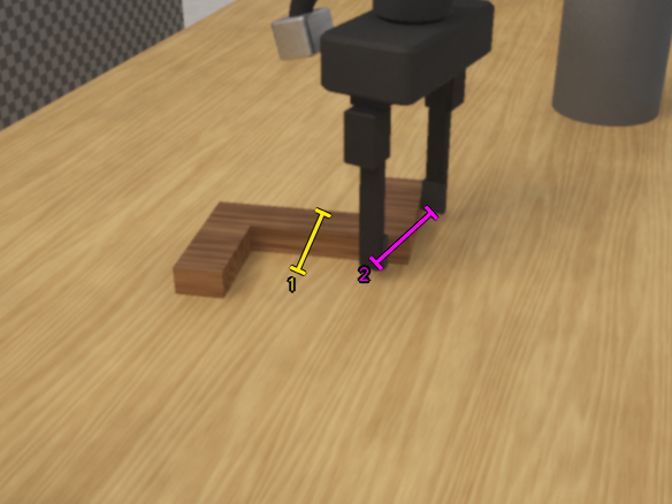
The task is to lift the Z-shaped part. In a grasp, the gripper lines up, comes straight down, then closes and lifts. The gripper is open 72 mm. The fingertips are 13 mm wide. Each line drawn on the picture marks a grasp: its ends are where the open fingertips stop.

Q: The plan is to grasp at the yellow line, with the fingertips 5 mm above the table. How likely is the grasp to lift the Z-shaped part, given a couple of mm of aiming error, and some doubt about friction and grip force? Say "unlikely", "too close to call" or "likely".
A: likely
